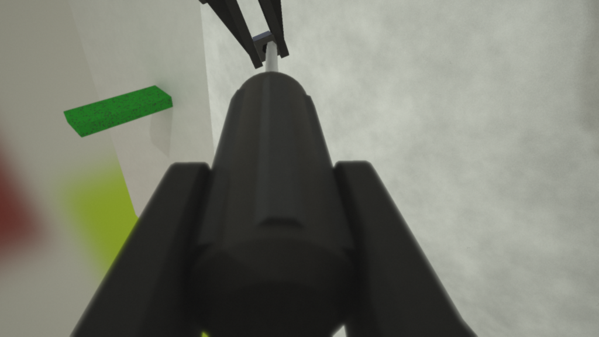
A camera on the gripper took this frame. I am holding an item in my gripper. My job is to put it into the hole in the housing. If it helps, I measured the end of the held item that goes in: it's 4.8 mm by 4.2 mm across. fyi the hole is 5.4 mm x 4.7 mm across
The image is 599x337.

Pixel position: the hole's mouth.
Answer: (267, 48)
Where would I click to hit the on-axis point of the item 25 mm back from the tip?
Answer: (271, 59)
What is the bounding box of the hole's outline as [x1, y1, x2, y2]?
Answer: [262, 43, 272, 54]
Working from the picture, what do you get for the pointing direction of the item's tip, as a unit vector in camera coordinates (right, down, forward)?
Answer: [-0.07, -0.51, 0.85]
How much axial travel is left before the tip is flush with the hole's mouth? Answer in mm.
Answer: Can't tell exactly when looking along the axis: probably 0 to 12 mm. A side view would help.
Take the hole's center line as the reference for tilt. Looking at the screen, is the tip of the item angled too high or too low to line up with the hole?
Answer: Too high
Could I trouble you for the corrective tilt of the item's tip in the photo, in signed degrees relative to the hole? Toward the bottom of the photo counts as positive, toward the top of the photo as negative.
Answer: +6°
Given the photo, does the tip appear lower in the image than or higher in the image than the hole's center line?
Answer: Higher
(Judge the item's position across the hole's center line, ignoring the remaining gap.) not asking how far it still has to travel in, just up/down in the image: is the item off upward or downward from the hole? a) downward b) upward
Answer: b
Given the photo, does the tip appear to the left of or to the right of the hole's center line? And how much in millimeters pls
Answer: 1.7 mm right
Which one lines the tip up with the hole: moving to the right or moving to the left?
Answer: Left
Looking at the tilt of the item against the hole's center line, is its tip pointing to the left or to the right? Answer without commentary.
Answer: Right
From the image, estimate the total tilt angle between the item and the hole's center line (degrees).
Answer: 7
